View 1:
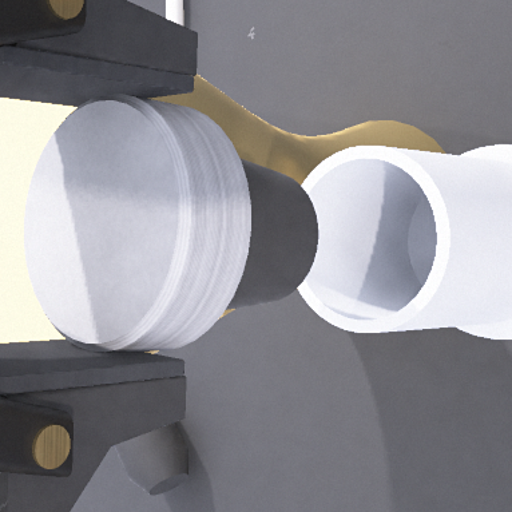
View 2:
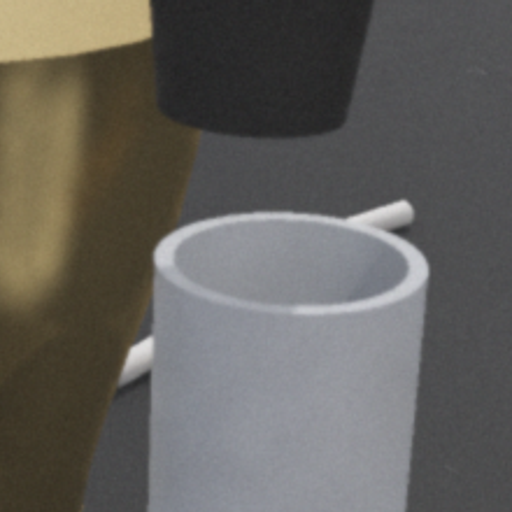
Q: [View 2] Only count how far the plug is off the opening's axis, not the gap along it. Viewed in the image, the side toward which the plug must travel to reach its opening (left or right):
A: Right
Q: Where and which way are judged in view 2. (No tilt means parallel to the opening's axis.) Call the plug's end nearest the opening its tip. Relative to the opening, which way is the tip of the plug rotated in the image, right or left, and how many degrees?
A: Left, 2 degrees
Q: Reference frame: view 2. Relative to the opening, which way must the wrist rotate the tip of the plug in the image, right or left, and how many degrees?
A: Right, 2 degrees
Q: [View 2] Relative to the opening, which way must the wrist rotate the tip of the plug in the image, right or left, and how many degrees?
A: Right, 2 degrees
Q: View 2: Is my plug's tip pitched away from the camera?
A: No.
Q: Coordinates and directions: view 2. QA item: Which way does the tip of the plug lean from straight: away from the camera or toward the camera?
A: The tip leans 2° toward the camera.
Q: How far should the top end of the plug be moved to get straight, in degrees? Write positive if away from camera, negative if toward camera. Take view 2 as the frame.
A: -2°
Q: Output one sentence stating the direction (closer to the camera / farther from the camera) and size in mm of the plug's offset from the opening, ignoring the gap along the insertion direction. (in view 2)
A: The plug is 4.3 mm farther from the camera.
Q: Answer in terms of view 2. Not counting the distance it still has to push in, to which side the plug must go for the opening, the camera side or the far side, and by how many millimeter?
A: To the camera side, 4.3 mm.
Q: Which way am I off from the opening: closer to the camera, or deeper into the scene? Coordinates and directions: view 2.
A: Deeper into the scene.
